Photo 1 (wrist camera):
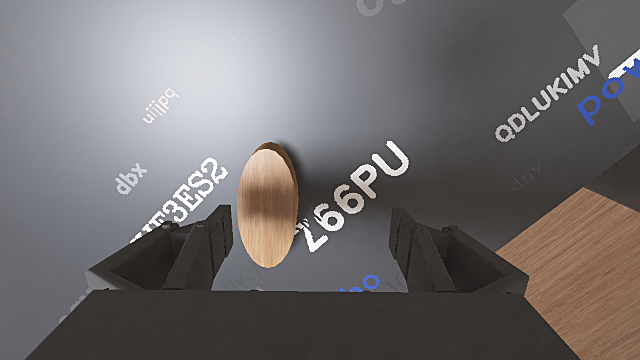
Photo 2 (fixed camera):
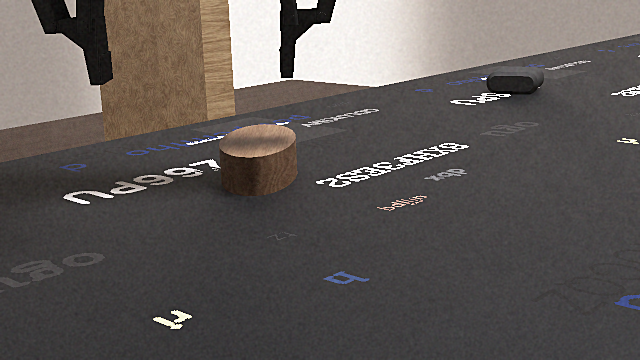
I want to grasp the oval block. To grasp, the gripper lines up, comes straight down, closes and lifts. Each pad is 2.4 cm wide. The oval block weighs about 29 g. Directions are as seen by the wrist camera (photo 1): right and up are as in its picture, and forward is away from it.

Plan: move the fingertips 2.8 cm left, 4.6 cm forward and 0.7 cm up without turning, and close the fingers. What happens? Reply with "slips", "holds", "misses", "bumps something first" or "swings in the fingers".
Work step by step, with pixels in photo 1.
Open fingertips: (209, 204) and (334, 206)
Their height above the table: 0.6 cm
Way in: clear.
The fingers overlap it by 1.3 cm from their tips.
Width at the pads: 3.8 cm
Once gripped, the pads press on it head-on.
Weight: about 29 g
Center of mass: (268, 206), 0.1 cm horizontally from the middle of where it's gripped
The pads can hold that.
Answer: holds

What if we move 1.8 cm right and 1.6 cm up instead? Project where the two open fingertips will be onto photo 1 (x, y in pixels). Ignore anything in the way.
(266, 195) and (423, 197)

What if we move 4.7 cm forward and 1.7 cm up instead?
(250, 189) and (375, 191)

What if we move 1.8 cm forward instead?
(240, 220) and (383, 222)

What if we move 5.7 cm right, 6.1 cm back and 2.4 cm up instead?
(347, 179) and (586, 183)

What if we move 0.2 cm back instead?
(231, 225) and (391, 227)

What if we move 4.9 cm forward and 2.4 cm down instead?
(251, 249) and (374, 251)

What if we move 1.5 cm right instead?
(260, 224) and (418, 227)
